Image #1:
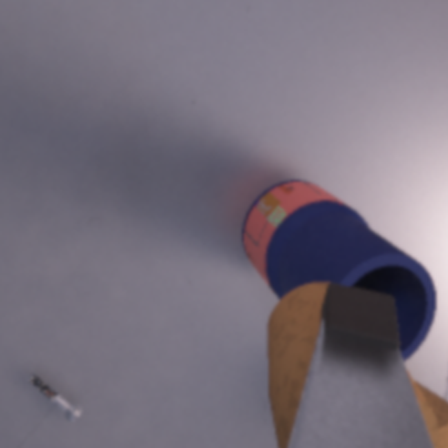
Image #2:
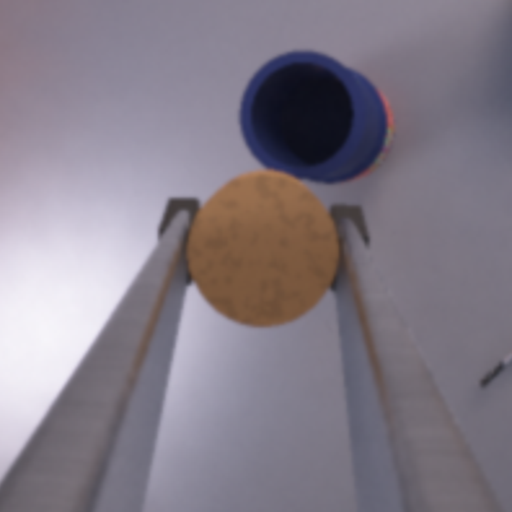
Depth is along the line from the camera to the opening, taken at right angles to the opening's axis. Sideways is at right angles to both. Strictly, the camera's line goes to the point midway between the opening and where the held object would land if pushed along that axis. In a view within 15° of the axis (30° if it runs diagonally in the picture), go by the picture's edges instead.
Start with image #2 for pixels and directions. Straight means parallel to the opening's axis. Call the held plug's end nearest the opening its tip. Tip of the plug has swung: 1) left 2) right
1

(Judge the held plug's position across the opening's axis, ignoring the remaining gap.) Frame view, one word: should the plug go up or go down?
up

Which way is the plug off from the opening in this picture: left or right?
left

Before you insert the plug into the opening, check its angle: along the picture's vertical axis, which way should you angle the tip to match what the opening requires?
Down
